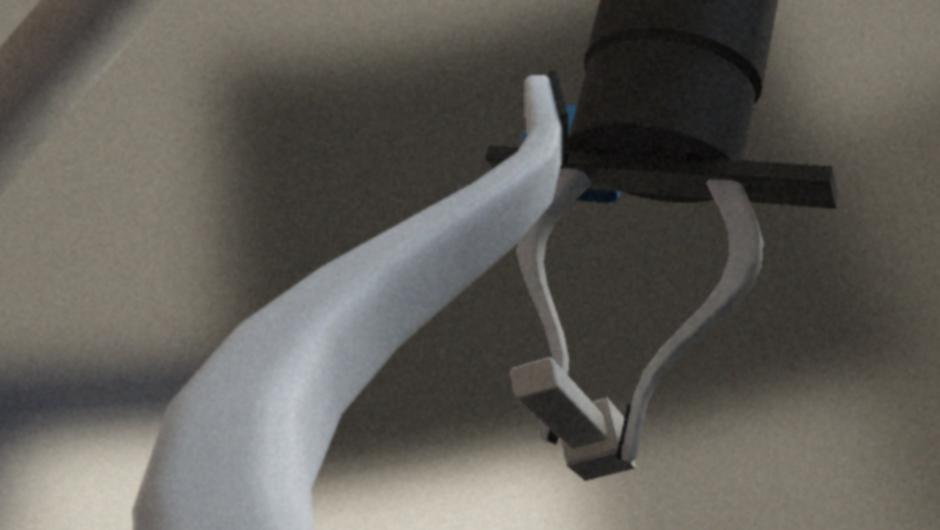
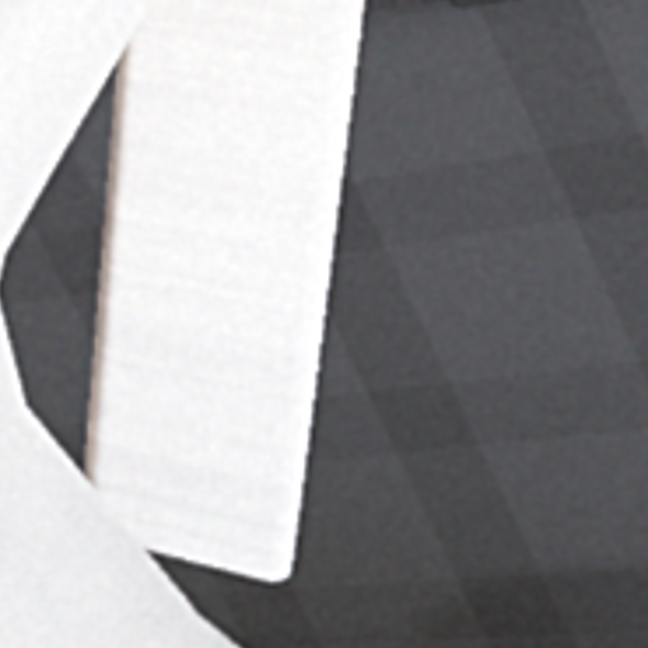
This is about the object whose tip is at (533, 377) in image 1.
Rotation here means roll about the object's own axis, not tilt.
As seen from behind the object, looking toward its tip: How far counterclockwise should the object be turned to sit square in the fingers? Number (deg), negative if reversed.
28
